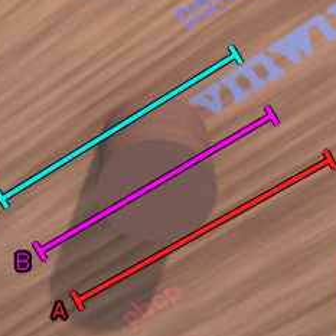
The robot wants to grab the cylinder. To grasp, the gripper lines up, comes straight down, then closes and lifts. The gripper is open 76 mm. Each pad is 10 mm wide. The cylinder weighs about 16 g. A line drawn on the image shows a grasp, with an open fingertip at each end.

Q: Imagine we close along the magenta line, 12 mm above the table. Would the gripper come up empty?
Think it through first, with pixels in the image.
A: Open fingertips: (39, 251) and (271, 115)
Way in: clear.
The fingers overlap it by 12 mm from their tips.
Width at the pads: 30 mm
Once gripped, the pads press on it head-on.
Weight: about 16 g
Center of mass: (155, 165), 5 mm horizontally from the middle of where it's gripped
The pads can hold that.
Answer: No.
